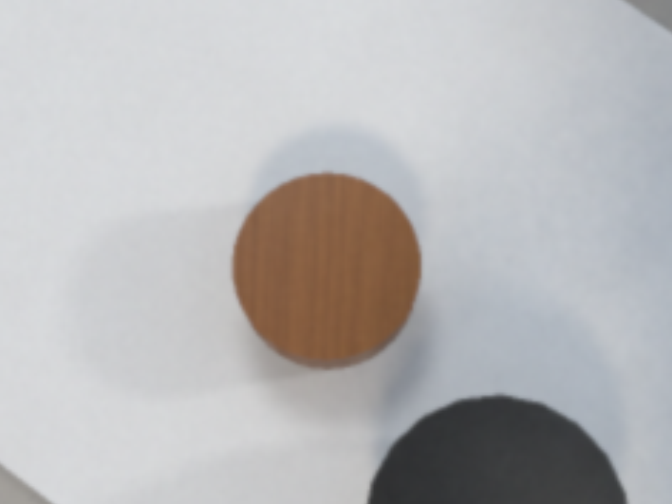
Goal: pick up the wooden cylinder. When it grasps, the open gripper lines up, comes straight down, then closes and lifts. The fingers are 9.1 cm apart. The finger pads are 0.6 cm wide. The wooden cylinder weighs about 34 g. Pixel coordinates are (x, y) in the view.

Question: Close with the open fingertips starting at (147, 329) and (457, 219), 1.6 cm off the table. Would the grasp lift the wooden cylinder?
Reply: Yes.
